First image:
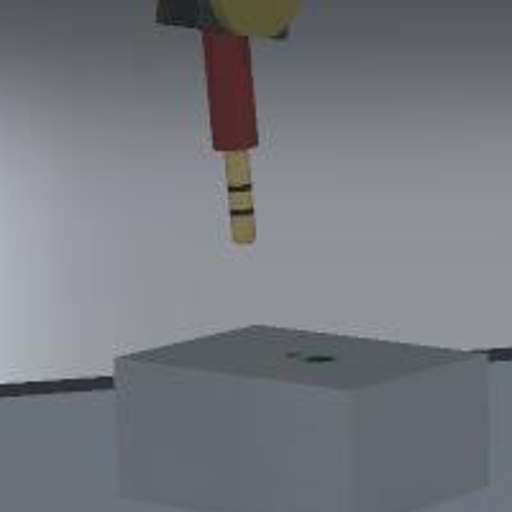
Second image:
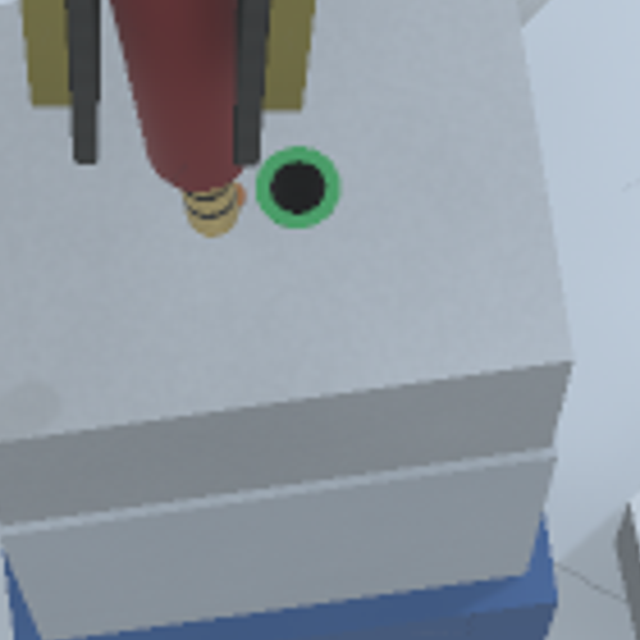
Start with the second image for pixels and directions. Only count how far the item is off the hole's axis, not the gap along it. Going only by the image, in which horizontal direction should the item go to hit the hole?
Rightward
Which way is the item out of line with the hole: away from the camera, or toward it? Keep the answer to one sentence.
It is out of line toward the camera.
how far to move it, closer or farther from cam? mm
farther, 9.0 mm
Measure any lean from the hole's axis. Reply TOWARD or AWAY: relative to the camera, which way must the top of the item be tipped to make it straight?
AWAY
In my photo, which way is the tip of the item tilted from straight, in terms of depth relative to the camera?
Away from the camera
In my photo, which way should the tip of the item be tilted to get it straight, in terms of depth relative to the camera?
Toward the camera
